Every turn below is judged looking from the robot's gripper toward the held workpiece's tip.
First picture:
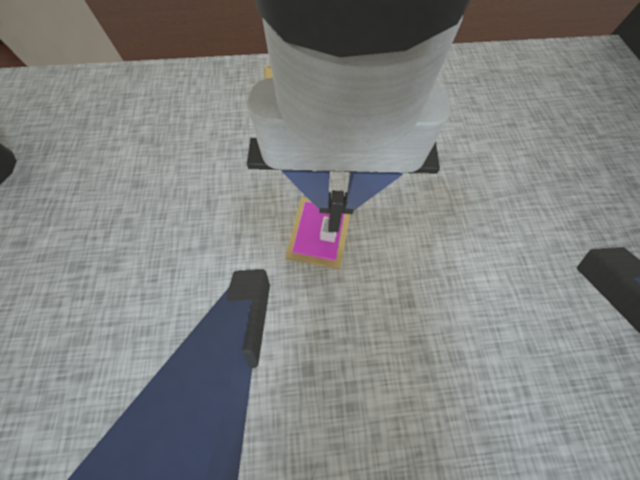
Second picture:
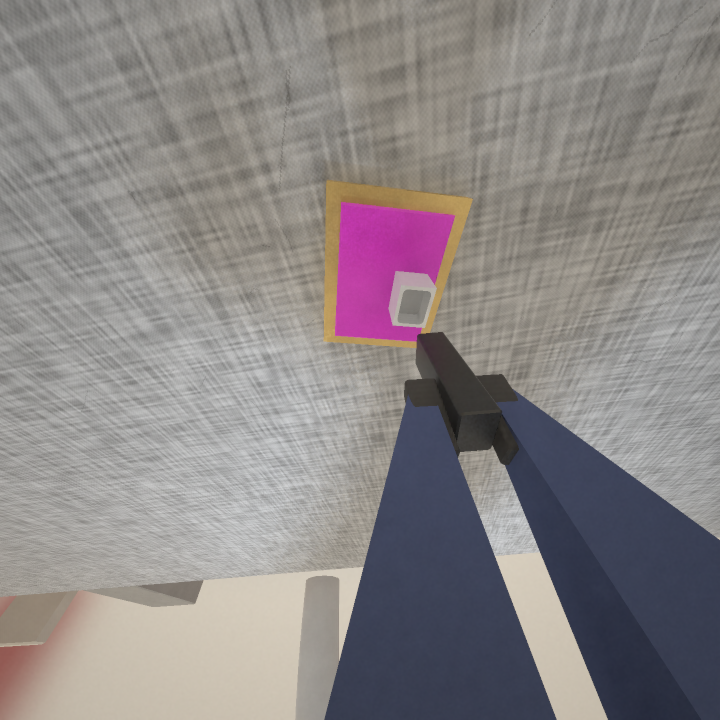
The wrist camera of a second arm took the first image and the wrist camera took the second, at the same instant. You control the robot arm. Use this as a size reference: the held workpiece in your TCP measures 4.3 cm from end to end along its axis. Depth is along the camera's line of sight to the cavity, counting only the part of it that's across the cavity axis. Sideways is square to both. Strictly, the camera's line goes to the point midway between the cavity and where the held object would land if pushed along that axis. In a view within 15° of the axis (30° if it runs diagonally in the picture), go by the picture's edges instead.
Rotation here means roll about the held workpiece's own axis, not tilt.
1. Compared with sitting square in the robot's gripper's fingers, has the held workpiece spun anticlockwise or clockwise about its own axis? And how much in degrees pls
0°
